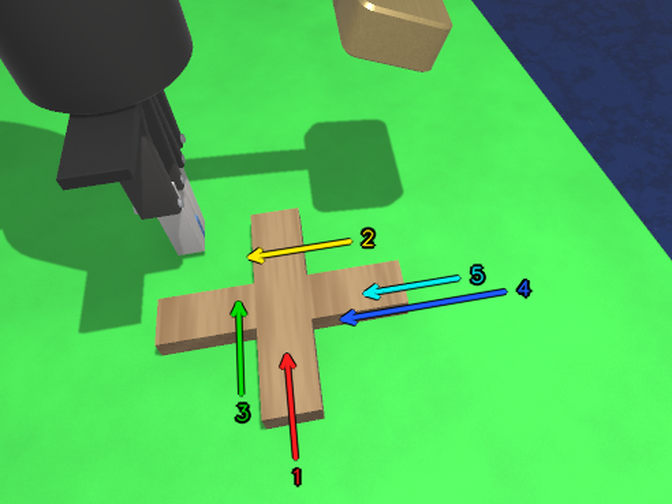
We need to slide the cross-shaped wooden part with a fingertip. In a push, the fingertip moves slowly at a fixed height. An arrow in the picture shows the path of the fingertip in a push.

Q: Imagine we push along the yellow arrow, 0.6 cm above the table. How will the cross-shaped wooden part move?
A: It slides, and turns counterclockwise by about 30° (seen from above).
